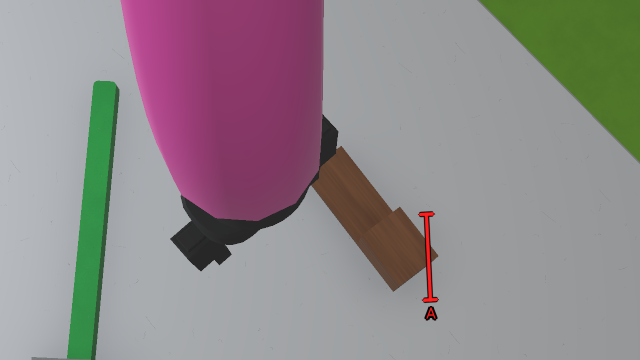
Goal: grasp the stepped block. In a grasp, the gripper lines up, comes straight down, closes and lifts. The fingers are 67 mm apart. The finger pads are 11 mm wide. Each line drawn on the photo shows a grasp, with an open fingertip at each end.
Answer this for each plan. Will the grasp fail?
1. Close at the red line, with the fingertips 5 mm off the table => Yes
